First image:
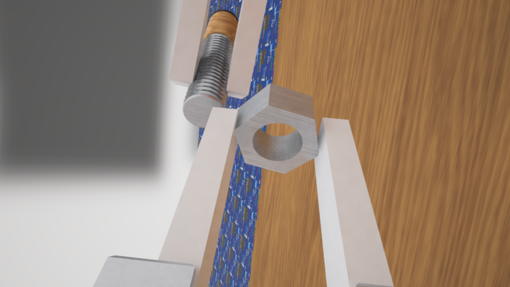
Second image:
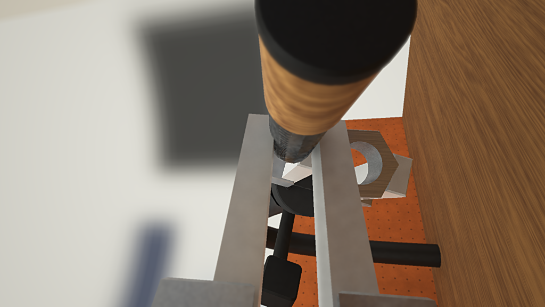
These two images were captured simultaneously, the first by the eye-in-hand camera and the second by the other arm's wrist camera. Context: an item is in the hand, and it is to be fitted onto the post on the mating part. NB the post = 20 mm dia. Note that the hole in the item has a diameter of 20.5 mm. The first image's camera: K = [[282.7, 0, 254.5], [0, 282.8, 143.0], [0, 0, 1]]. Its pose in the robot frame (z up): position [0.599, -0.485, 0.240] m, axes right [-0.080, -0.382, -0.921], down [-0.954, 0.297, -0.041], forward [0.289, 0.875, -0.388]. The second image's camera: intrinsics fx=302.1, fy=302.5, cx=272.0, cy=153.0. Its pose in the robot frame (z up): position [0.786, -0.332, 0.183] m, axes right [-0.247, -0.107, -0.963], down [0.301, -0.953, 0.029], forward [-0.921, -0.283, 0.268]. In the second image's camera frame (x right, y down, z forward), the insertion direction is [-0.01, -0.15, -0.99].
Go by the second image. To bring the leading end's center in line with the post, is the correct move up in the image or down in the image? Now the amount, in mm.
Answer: up, 9.2 mm
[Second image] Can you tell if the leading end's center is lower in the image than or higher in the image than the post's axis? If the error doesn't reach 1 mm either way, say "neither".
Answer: lower
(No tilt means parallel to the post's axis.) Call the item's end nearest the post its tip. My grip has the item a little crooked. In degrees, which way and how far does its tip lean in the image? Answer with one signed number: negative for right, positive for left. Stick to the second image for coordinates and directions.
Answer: -5°
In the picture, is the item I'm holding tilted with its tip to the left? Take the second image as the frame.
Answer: No
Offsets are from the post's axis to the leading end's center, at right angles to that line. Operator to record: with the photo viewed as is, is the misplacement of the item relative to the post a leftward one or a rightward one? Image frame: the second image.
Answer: Rightward
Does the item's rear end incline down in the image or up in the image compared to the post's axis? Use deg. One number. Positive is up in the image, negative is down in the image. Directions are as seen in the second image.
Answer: -1
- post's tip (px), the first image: [203, 112]
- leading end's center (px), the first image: [278, 118]
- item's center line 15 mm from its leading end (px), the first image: [277, 140]
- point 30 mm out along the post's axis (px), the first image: [192, 161]
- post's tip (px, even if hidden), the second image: [291, 142]
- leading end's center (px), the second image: [361, 162]
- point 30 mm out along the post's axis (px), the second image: [288, 152]
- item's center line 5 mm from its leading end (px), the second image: [357, 164]
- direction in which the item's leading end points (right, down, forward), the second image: [0.08, -0.17, -0.98]
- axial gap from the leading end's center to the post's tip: 1.7 mm
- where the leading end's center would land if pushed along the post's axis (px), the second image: [362, 162]
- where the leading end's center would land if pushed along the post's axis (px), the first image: [278, 116]
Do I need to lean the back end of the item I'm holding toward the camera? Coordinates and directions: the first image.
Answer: No.
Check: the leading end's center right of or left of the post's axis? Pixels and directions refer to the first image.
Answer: right
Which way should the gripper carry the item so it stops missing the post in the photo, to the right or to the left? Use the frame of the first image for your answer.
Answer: It should carry it to the left.
